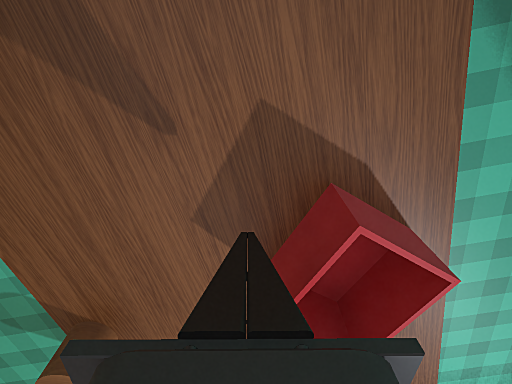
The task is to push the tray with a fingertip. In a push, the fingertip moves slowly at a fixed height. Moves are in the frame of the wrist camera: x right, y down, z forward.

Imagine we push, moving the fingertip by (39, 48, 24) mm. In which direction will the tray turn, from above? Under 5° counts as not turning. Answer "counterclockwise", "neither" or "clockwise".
counterclockwise

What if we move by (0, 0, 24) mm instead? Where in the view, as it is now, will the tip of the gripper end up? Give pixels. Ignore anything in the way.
(248, 230)

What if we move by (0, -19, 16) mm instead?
(248, 203)
